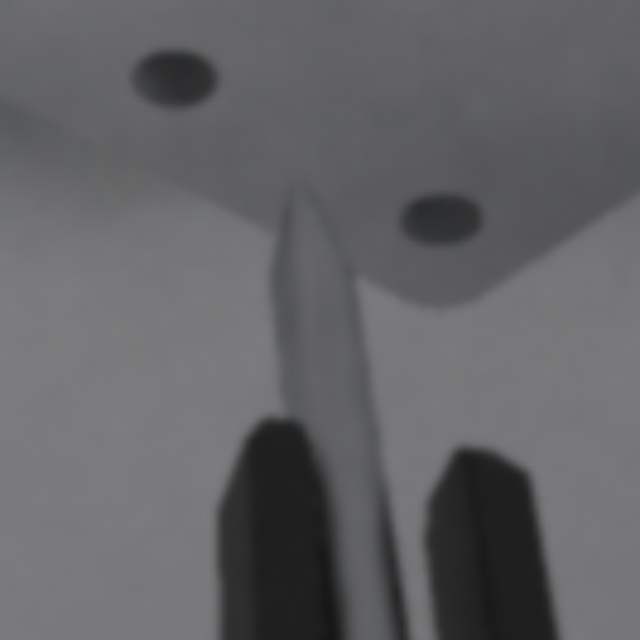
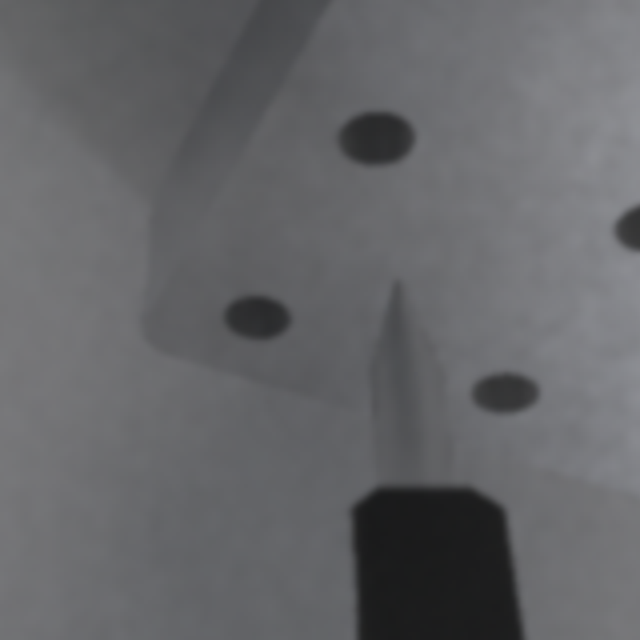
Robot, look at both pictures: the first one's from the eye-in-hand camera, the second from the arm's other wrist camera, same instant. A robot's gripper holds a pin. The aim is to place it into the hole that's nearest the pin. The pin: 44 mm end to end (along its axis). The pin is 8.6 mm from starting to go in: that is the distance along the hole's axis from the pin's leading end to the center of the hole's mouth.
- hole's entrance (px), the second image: [376, 139]
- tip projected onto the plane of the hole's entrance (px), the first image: [291, 85]
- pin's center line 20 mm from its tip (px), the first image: [331, 429]
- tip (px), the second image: [398, 283]
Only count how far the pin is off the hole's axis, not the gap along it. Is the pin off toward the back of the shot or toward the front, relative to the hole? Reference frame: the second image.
Toward the back
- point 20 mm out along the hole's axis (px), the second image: [391, 326]
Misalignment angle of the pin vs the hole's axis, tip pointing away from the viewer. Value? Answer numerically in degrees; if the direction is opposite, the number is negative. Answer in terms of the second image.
-2
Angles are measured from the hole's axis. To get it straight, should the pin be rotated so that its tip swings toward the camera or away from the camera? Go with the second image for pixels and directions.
Away from the camera
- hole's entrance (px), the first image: [174, 79]
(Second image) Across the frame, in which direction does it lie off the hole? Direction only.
right
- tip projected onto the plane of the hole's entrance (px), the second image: [392, 209]
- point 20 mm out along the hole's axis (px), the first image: [176, 304]
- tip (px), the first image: [298, 175]
